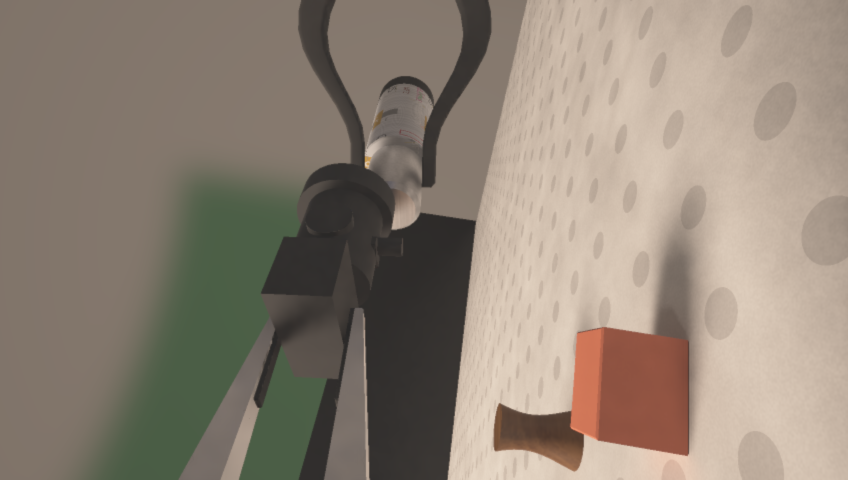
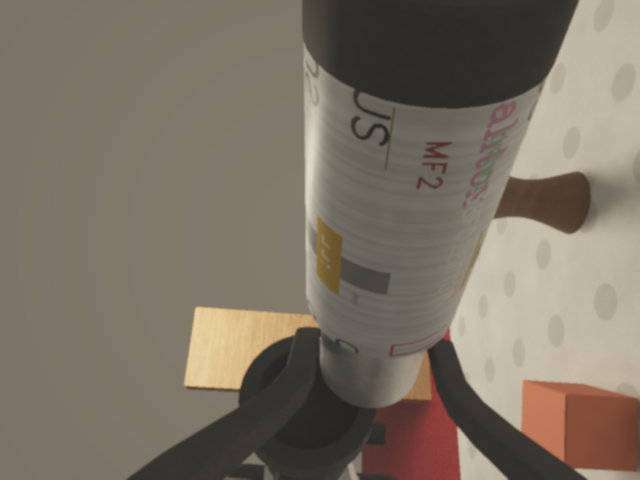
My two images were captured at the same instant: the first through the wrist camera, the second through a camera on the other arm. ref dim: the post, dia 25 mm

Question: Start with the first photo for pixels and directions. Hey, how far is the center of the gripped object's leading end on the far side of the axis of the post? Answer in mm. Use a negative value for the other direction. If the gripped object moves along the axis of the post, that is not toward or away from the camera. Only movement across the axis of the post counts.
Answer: -3.7

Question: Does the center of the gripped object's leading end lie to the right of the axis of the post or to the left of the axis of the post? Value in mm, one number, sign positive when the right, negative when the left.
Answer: -16.2

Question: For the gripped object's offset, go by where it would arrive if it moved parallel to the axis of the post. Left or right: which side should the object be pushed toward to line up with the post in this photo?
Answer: right

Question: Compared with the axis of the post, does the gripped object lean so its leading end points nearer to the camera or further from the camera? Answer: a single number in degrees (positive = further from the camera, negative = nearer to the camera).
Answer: -3

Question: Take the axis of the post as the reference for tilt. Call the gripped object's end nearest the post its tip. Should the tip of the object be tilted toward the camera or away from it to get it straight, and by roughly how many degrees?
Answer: Away from the camera, 3°
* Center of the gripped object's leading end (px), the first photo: [349, 200]
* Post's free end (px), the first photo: [390, 209]
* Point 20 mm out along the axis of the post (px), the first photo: [384, 241]
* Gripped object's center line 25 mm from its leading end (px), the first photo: [337, 246]
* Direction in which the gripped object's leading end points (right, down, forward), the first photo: [0.05, -0.69, 0.72]
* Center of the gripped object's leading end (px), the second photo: [307, 395]
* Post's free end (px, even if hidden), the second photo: [368, 364]
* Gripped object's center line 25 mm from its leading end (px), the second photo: [307, 427]
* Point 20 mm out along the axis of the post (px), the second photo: [362, 396]
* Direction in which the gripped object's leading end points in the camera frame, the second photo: [0.03, -0.60, -0.80]
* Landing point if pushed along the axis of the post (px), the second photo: [307, 386]
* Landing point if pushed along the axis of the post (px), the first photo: [351, 193]
